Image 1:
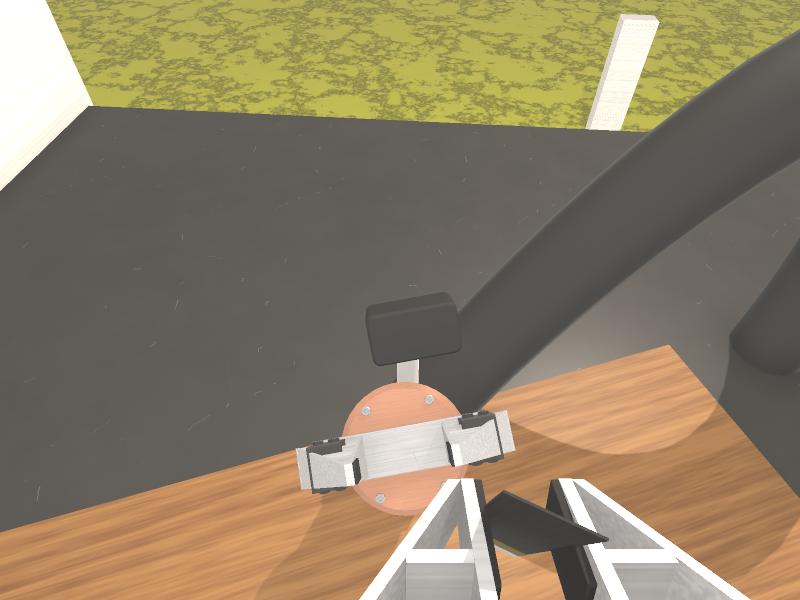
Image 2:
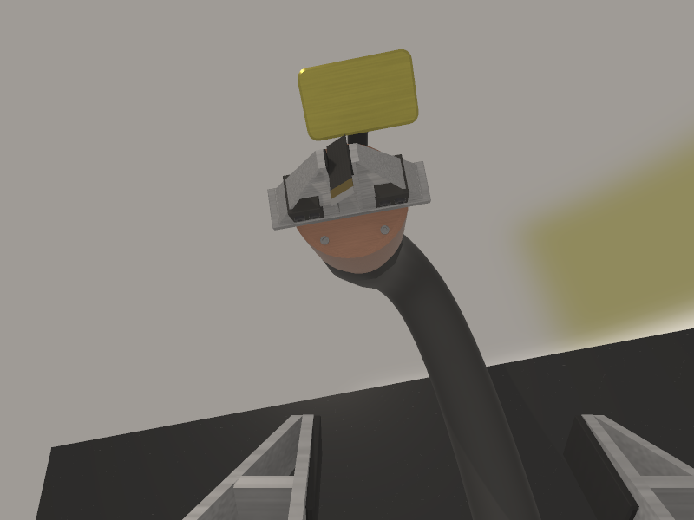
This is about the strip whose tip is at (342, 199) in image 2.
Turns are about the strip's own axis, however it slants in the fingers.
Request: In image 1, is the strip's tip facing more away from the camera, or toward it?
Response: away
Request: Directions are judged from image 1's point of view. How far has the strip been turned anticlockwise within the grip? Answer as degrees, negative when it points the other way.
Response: -25
